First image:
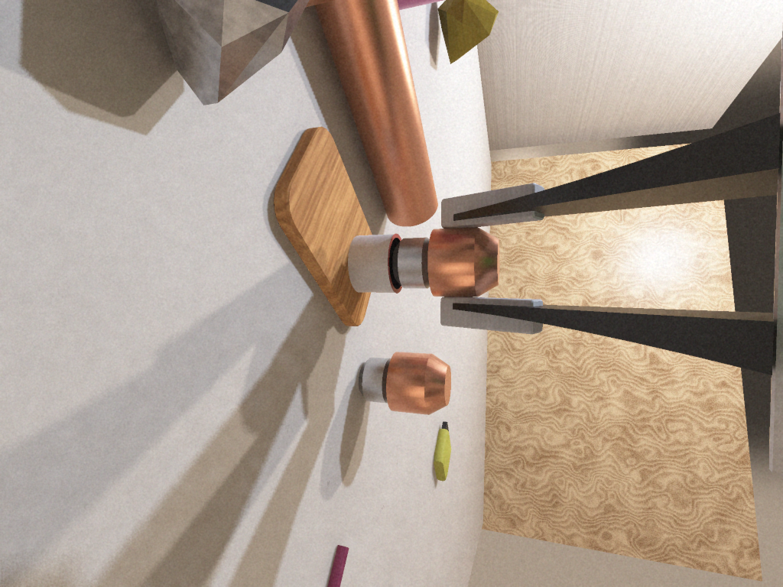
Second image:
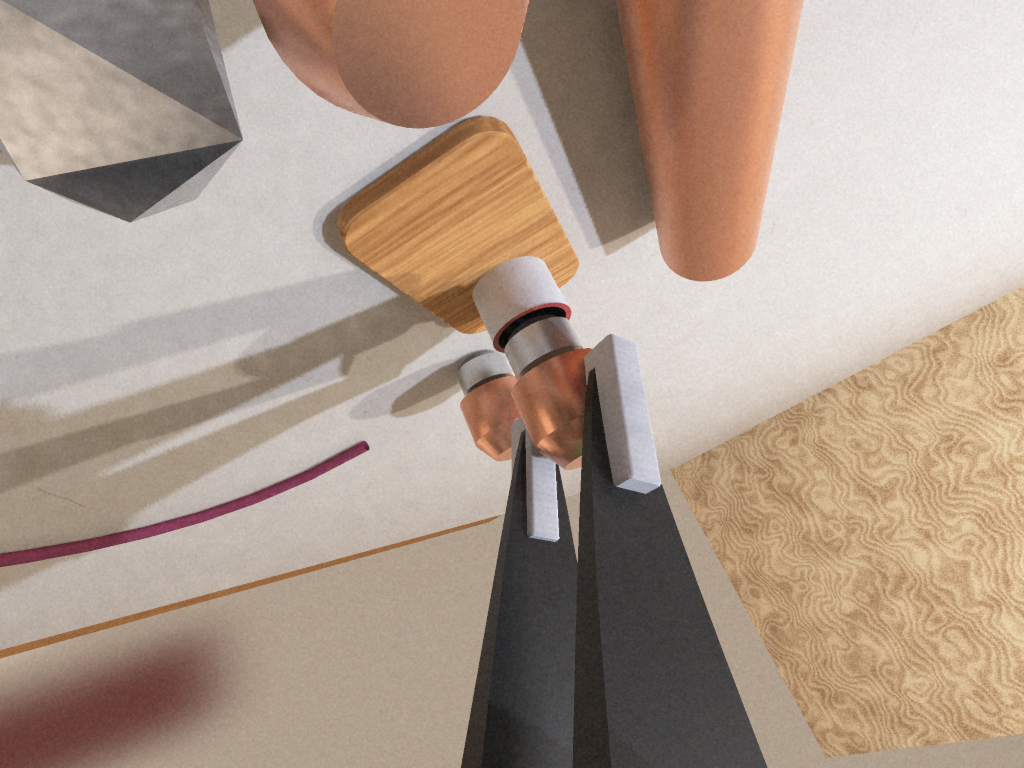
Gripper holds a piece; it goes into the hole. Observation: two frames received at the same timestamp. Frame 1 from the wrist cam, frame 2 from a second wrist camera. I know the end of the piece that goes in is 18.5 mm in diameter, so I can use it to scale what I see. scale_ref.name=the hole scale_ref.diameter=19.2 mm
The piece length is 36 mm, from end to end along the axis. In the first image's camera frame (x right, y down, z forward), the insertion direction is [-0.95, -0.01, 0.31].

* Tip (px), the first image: (397, 263)
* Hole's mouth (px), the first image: (397, 263)
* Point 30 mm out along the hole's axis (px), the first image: (479, 262)
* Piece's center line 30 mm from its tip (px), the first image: (480, 262)
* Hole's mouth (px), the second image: (532, 329)
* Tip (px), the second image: (533, 329)
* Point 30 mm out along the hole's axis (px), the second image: (582, 431)
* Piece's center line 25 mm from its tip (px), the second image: (574, 413)
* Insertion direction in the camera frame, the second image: [-0.39, -0.85, 0.35]
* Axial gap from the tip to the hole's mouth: 0.2 mm
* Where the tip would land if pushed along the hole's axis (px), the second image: (532, 329)
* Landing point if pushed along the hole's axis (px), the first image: (397, 263)

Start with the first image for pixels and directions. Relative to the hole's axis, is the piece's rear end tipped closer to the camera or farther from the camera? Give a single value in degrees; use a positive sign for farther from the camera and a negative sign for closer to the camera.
+0.1

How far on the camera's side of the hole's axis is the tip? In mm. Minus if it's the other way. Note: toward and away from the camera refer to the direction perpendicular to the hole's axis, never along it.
-0.2
